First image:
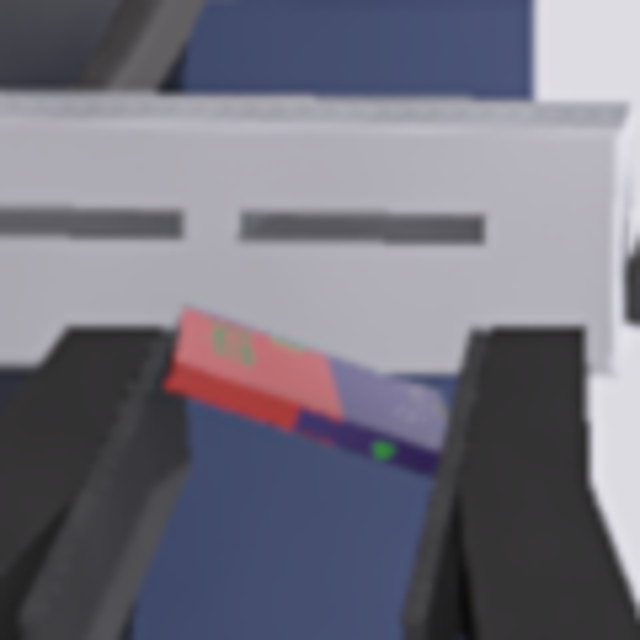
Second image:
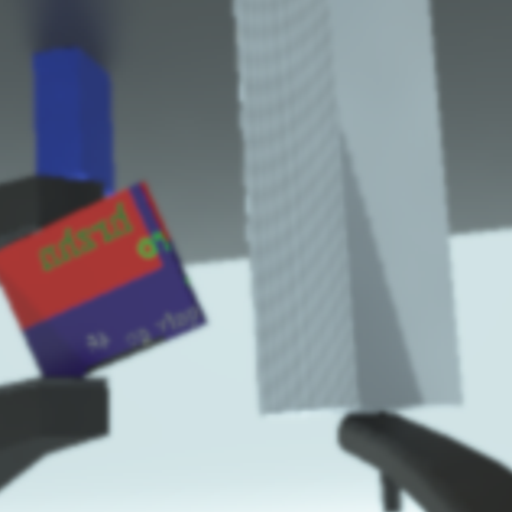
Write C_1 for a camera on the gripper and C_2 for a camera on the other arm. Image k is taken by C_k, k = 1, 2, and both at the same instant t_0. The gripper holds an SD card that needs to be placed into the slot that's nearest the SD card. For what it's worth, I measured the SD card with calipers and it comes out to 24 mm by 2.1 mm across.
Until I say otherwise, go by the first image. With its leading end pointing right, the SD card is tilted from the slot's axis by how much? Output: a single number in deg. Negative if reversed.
-13
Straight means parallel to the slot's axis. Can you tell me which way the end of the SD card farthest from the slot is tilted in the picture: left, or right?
Right
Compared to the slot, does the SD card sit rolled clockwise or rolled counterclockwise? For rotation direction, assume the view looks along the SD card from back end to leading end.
clockwise
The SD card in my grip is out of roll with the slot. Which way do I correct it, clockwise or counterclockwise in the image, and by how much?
Counterclockwise, by 20°.
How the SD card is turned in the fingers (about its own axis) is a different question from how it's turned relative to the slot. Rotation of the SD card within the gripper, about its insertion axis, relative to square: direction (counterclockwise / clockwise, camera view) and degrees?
clockwise, 21°
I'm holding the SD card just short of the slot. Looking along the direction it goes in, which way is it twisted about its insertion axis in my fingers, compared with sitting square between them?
Clockwise
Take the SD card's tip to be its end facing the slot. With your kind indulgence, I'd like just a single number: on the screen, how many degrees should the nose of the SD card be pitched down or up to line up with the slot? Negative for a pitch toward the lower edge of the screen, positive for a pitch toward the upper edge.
+7°
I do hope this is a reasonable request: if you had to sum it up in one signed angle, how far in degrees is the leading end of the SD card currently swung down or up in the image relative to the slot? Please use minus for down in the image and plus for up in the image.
-7°
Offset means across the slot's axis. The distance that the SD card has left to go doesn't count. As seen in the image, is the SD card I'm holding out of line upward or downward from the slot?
downward
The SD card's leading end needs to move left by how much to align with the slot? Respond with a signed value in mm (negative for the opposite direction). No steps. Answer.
0
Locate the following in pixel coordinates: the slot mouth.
(362, 227)
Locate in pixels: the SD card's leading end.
(308, 359)
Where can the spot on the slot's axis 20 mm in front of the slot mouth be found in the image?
(324, 275)
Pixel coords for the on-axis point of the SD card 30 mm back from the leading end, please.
(322, 422)
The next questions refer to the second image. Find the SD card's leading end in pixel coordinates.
(174, 253)
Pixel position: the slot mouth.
(291, 221)
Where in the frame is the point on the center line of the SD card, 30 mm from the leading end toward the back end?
(29, 318)
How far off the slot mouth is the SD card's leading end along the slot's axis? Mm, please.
27 mm
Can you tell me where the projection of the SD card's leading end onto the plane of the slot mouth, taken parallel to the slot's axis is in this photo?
(315, 225)
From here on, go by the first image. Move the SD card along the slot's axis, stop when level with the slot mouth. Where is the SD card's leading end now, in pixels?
(361, 284)
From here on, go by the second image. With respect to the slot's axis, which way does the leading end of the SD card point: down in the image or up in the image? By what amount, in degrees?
up, 11°
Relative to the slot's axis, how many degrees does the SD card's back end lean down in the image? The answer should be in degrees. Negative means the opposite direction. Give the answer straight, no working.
11
